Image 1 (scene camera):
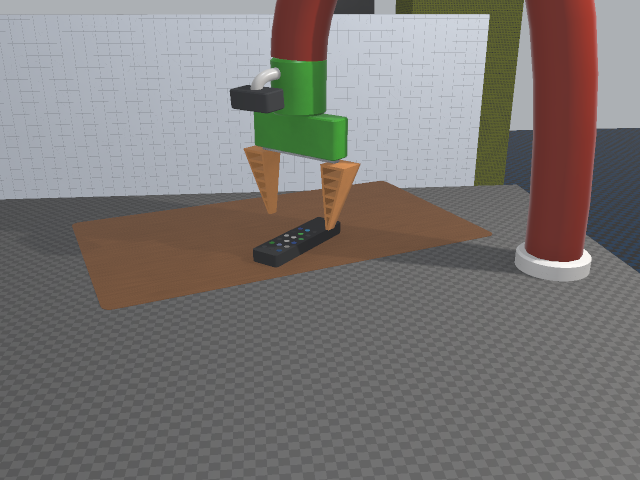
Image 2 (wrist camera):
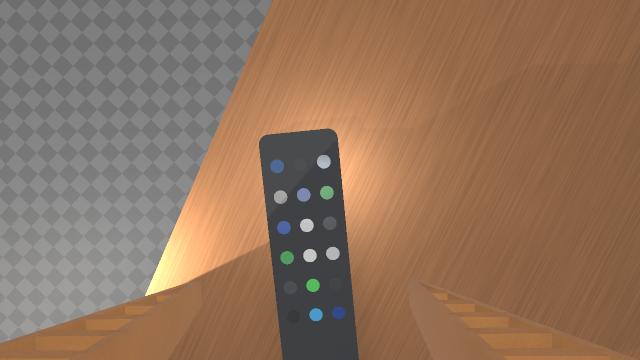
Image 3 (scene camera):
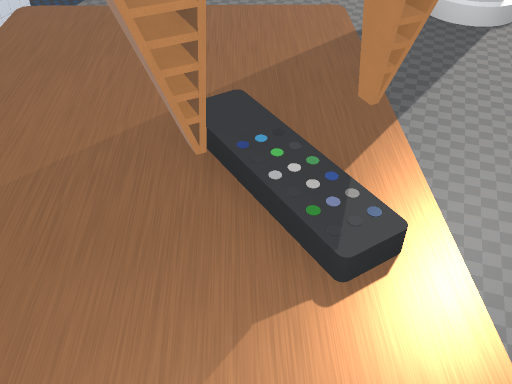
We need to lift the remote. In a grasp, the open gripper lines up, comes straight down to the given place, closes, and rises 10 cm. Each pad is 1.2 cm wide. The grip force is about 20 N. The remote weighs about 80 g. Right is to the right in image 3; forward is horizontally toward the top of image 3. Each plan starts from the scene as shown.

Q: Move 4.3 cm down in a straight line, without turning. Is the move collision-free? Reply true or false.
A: false

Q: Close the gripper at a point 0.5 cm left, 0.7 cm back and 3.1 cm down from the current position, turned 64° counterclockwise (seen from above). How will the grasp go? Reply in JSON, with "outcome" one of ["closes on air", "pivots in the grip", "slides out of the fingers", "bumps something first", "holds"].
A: {"outcome": "bumps something first"}

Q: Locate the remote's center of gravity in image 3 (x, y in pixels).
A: (280, 168)

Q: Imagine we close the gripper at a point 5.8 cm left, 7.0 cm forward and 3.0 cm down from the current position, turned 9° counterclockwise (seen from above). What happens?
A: The fingers miss it, and close on air.

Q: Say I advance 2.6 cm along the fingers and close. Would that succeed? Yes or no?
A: Yes

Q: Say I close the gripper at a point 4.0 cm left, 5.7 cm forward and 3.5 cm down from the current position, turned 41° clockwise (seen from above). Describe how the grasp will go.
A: It slips out as the fingers close.

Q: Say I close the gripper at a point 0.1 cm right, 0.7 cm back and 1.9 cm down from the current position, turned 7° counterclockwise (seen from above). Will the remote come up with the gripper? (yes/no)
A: no

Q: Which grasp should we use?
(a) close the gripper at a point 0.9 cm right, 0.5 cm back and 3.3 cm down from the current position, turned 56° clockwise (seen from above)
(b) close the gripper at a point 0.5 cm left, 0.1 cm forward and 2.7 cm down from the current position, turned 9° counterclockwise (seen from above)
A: (b)
